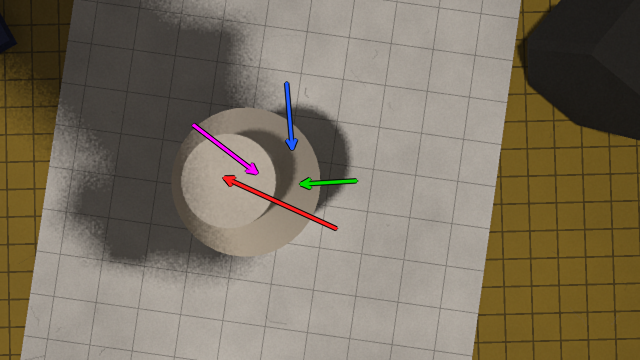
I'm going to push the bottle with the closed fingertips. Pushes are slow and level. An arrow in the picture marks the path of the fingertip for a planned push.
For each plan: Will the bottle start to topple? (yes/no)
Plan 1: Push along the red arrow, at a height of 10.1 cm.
yes
